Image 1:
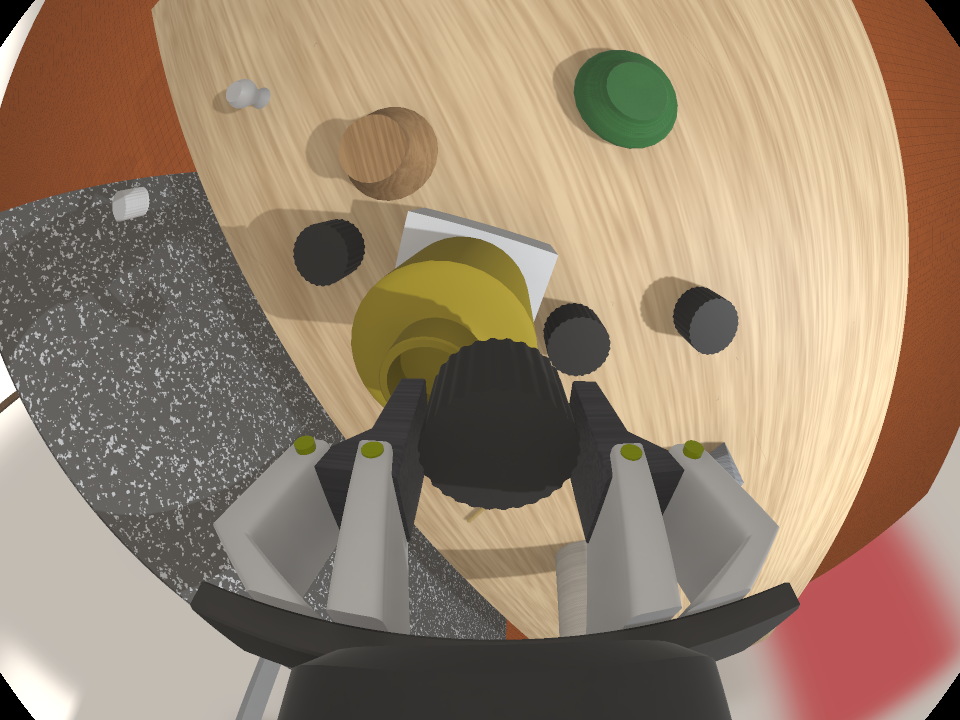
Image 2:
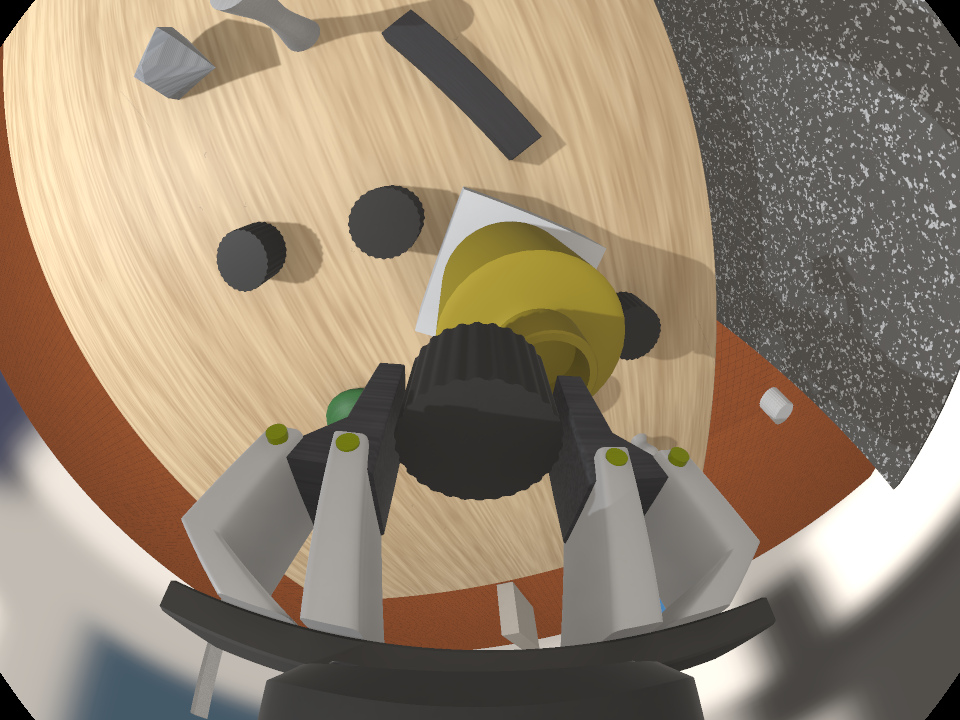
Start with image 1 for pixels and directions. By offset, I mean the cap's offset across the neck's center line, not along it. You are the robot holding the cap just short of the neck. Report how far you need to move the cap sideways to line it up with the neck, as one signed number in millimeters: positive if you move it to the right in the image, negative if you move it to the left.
-22.1 mm
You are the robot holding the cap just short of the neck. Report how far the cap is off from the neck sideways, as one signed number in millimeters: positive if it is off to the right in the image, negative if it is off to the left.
+22.1 mm
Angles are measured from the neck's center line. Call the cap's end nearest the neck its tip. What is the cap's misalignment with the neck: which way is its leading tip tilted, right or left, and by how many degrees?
Left, 3 degrees
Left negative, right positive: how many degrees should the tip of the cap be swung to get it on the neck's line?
3°
